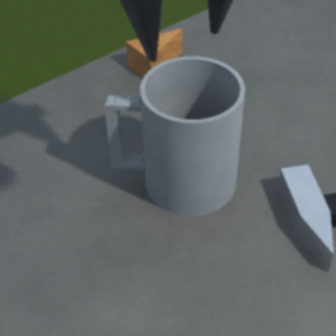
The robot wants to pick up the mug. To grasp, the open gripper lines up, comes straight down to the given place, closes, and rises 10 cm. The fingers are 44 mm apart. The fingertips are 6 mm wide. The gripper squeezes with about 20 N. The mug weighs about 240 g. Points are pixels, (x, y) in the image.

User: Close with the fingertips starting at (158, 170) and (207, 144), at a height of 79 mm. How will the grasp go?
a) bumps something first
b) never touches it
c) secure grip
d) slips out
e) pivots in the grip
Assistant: a
